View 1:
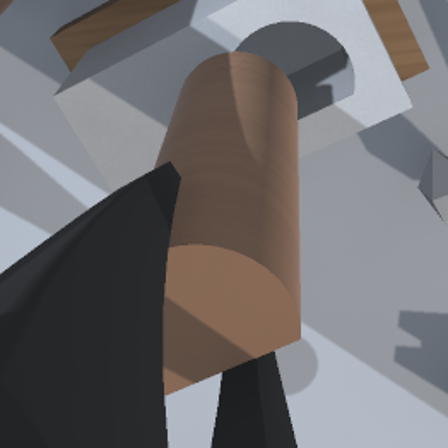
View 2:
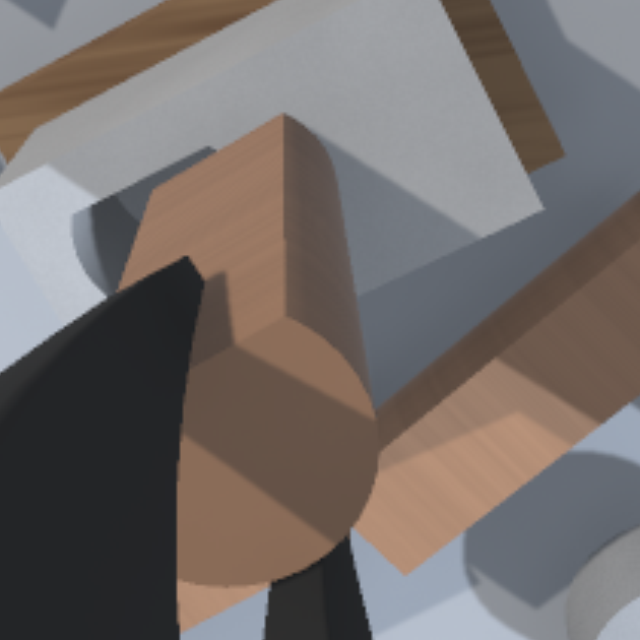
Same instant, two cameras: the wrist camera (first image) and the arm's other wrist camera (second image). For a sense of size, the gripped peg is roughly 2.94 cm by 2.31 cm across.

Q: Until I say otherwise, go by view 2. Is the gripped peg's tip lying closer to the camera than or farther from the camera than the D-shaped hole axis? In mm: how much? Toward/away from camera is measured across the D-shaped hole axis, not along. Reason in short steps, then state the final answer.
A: View 2: leading end at (244, 195), D-shaped hole at (167, 229)
View 1: leading end at (237, 108), D-shaped hole at (289, 84)
Let g be the gap along the axis, d the offset away from view 2's camera, and s the offset to the right in view 2
s ≈ 10.8 mm
In view 2 it looks -8.8 mm out along the axis: 0.36 g + 0.93 d - 0.07 s = -8.8
In view 1 it looks 5.2 mm out along the axis: 0.32 g - 0.9 d - 0.29 s = 5.2
Solving: g = 0.8 mm, d = -9.0 mm
=> 9.0 mm closer

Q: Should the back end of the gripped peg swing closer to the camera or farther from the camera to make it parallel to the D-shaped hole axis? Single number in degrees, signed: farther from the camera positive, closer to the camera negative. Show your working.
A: If it were straight, the gripped peg would be seen about 19° from end-on
It's seen about 16° from end-on
Its back end leans 19 - 16 = 3° closer to the camera, so its leading end points farther from the camera
=> 3

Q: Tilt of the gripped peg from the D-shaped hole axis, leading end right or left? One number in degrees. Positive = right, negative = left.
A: -1

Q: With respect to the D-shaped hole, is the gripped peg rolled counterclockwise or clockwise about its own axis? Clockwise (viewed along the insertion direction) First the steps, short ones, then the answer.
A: Across its leading end, its midline runs from (167, 240) to (324, 149)
Matched to the D-shaped hole, that would run from (164, 236) to (327, 153)
So it's rolled about 3° counterclockwise
=> counterclockwise
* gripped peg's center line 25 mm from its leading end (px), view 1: (230, 152)
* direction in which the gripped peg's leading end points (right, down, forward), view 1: [0.13, -0.40, 0.91]
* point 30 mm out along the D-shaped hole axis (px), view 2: (145, 303)
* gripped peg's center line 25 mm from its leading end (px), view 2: (240, 245)
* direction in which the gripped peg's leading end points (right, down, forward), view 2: [0.06, -0.27, 0.96]
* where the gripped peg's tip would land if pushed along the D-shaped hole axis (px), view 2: (245, 194)
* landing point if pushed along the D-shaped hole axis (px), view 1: (237, 107)

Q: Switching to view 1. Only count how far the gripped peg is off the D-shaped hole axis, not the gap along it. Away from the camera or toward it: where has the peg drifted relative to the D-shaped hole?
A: Away from it

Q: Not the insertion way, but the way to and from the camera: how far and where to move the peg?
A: 6.4 mm closer to the camera
